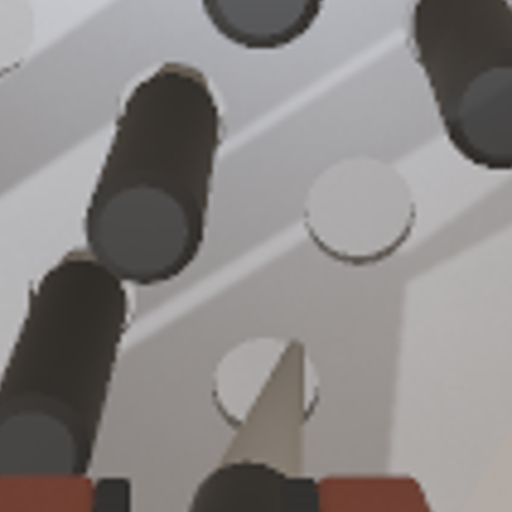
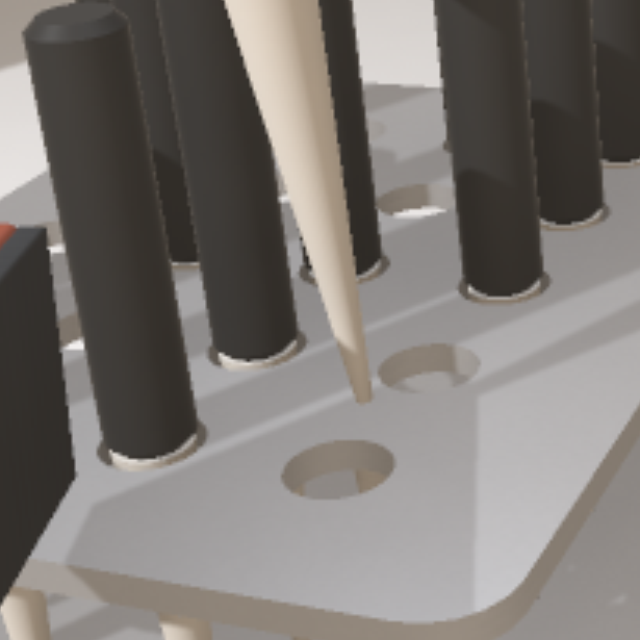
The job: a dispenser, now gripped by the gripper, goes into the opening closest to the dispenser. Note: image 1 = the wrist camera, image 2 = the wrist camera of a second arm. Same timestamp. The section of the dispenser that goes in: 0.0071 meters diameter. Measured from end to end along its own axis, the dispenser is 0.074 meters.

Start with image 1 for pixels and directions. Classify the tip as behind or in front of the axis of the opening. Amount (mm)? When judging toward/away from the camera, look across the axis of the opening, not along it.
4.7 mm in front
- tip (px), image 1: [295, 348]
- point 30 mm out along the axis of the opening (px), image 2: [290, 122]
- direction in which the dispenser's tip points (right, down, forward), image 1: [0.12, -0.35, 0.93]
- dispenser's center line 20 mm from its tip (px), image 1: [273, 428]
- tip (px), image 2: [364, 399]
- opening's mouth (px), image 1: [265, 389]
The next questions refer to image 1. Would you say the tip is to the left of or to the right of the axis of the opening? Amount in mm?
2.5 mm right
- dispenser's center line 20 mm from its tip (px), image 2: [313, 179]
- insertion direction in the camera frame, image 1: [0.04, -0.35, 0.94]
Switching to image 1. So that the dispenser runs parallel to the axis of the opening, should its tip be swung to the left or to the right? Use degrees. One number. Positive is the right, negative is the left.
-5
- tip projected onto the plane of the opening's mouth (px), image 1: [295, 336]
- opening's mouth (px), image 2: [338, 468]
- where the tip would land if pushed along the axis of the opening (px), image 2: [369, 435]
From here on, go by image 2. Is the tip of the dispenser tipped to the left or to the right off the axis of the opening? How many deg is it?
5 deg right
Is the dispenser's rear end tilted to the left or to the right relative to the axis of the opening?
left
